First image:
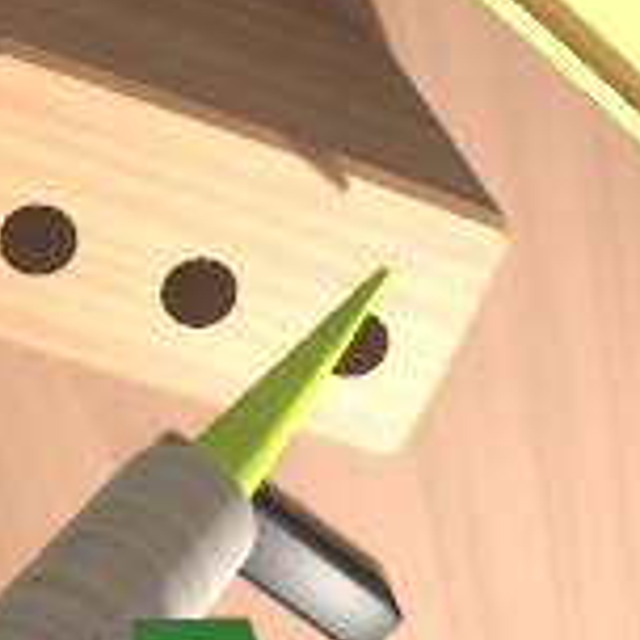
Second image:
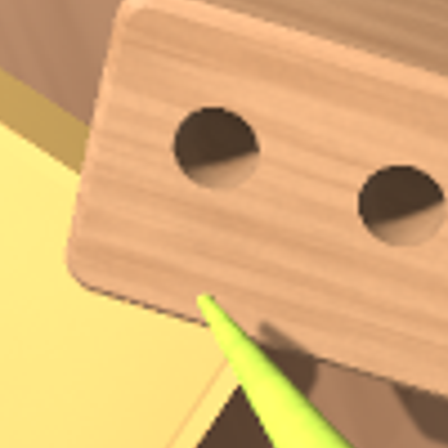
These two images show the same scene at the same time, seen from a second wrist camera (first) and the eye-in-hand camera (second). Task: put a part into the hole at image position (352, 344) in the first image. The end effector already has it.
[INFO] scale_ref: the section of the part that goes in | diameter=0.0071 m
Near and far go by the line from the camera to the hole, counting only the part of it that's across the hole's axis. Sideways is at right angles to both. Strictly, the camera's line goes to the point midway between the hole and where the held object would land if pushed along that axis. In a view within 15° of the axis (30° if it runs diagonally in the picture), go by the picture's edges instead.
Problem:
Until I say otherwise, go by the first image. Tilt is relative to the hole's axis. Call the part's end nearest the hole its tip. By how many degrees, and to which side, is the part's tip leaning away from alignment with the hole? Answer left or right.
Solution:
26 degrees, right
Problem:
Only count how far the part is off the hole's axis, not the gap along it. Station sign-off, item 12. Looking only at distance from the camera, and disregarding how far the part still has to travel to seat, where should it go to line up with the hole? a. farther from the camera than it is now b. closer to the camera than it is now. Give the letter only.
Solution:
a
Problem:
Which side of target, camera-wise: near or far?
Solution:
Near.
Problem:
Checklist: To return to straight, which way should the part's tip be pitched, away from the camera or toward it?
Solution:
The tip should be pitched 15° toward the camera.
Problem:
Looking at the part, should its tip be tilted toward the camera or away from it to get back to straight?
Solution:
toward
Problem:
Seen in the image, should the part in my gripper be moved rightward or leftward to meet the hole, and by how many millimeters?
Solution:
Leftward, 5.9 mm
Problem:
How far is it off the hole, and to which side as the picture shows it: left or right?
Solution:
5.9 mm to the right
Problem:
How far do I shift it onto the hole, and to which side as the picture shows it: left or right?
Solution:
5.9 mm to the left
